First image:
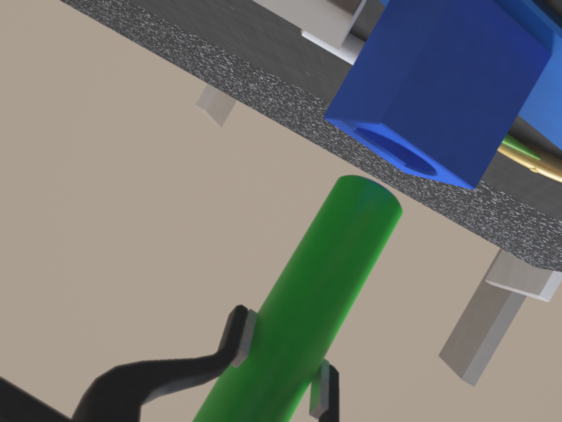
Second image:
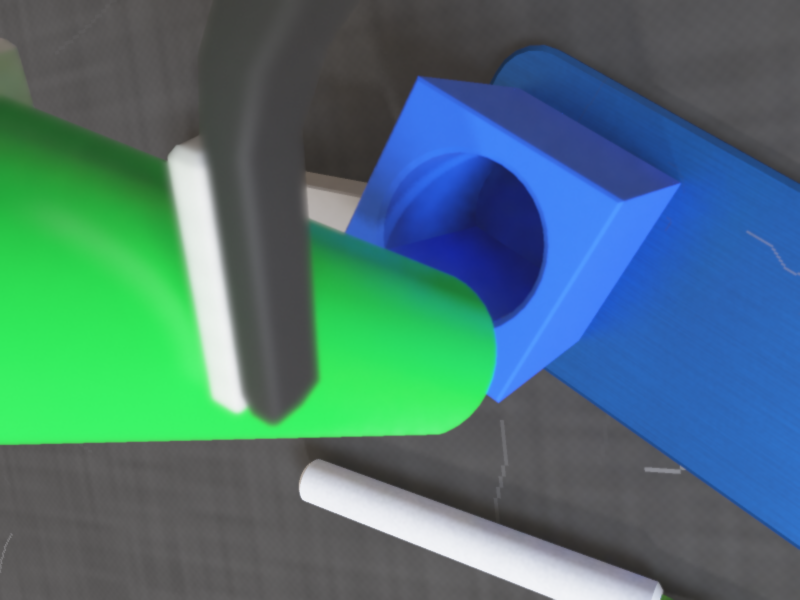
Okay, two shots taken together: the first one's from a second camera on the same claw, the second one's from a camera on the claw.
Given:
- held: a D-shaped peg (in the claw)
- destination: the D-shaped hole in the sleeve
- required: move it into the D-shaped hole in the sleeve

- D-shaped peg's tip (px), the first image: x=370, y=195
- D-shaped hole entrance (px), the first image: x=394, y=152
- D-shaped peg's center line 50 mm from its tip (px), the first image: x=272, y=366
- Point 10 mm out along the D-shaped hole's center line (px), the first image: x=373, y=188
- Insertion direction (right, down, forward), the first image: [0.50, -0.87, -0.01]
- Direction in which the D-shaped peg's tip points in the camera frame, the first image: [0.51, -0.81, 0.30]
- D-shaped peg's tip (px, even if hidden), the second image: x=421, y=353
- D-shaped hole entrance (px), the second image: x=457, y=242
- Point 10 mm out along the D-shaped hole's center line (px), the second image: x=420, y=252
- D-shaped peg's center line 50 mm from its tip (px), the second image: x=64, y=289
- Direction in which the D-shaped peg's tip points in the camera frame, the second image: [0.46, 0.13, 0.88]
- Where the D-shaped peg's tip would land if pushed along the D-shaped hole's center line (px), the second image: x=459, y=333
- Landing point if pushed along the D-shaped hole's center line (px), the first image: x=391, y=159

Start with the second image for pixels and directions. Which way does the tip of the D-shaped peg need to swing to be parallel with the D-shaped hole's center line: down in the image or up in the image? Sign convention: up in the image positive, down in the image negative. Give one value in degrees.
16

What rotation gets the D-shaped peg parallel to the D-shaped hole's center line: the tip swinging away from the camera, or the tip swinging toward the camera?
Toward

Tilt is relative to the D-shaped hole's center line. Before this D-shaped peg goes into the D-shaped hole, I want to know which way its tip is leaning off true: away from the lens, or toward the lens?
Away from the lens

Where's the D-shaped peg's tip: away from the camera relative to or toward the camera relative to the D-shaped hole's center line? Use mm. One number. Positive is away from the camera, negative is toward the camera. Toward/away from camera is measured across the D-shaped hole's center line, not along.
5

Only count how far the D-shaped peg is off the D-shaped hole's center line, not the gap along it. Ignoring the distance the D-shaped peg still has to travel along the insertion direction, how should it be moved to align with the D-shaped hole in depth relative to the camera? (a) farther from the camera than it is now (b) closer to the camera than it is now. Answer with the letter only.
b

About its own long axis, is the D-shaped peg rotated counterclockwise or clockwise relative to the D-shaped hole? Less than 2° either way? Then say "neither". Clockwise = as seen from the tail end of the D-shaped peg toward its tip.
neither

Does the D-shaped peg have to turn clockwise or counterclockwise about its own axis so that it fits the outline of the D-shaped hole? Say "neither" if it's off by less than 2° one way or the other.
neither
